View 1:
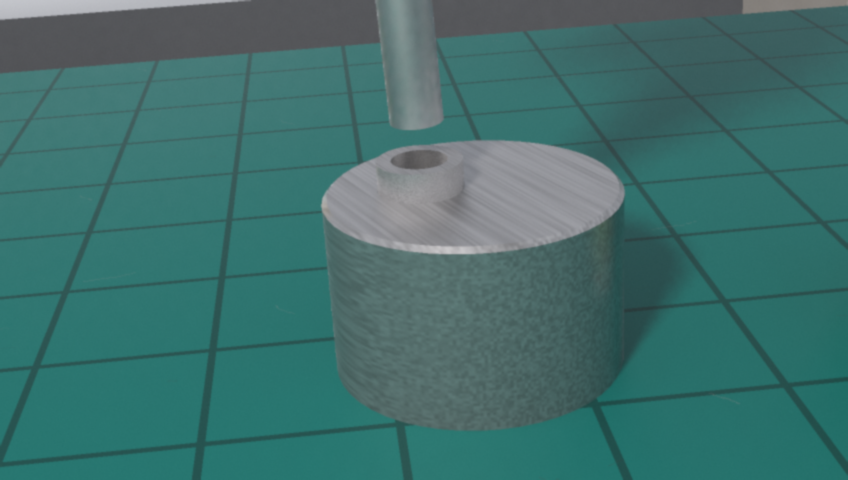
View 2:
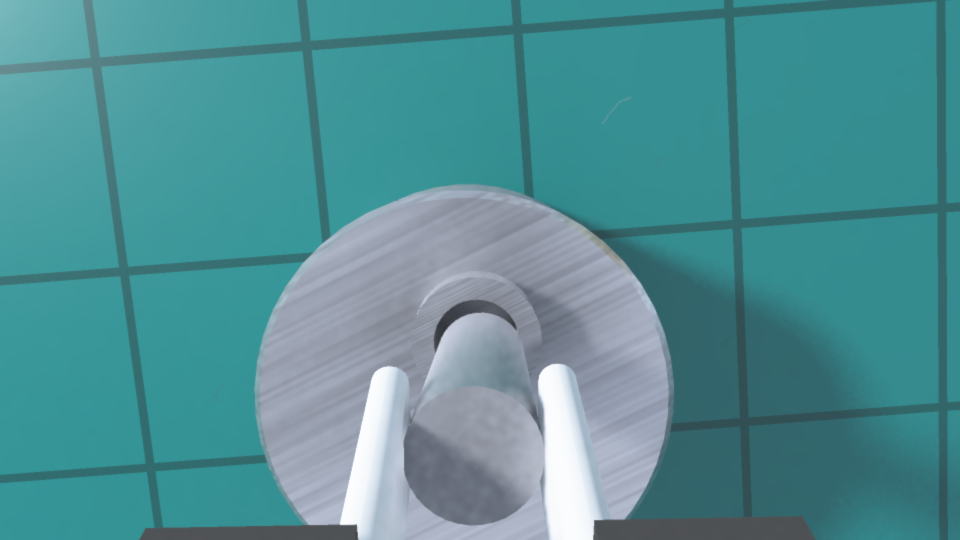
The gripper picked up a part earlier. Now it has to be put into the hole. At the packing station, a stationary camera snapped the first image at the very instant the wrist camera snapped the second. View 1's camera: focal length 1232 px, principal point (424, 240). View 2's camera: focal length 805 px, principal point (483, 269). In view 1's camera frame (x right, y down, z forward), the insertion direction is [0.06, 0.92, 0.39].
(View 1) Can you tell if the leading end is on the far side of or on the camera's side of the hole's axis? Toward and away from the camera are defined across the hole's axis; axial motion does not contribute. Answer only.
Far side
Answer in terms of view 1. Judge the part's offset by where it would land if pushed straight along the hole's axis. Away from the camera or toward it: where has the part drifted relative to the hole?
Away from it
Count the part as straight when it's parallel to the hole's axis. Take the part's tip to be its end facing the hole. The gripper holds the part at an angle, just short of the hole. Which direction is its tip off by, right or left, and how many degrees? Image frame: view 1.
Right, 2 degrees
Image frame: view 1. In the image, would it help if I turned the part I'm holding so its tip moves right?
No
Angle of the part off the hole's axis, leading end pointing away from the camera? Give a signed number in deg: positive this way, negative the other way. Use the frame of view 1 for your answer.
1
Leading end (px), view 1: (416, 120)
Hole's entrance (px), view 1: (419, 159)
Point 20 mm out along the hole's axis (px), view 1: (414, 84)
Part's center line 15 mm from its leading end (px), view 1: (410, 64)
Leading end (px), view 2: (481, 355)
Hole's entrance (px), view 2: (476, 341)
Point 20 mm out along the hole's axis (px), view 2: (476, 371)
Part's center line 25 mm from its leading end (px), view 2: (478, 392)
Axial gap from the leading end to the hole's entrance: 10 mm
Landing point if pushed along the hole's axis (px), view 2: (480, 341)
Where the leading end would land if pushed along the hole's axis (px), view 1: (419, 158)
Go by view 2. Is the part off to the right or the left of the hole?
It's off to the right.
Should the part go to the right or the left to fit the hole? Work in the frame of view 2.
It should go to the left.
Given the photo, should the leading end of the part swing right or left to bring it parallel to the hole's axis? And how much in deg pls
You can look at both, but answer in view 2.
1 degree left
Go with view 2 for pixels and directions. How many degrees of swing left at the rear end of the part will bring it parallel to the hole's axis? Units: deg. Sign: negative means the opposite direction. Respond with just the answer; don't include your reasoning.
-1
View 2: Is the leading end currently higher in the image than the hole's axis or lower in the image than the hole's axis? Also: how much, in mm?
0 mm
